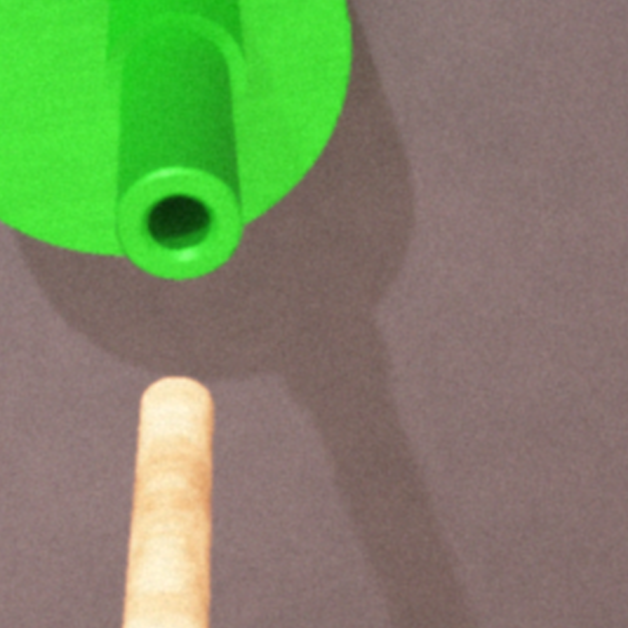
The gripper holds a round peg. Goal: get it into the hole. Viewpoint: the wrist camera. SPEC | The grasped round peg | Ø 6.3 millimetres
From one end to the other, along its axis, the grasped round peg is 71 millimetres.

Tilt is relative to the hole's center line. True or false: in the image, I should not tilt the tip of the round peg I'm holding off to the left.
False

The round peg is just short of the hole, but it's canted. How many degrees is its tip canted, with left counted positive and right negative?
-2°

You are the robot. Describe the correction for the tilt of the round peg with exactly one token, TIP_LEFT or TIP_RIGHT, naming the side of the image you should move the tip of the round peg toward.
TIP_LEFT

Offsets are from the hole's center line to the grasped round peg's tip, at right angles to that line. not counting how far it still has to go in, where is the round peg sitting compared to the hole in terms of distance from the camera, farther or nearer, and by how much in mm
farther, 4.1 mm

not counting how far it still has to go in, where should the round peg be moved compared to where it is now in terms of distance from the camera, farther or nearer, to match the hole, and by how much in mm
nearer, 4.1 mm

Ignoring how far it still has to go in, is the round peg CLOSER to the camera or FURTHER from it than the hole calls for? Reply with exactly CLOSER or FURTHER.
FURTHER
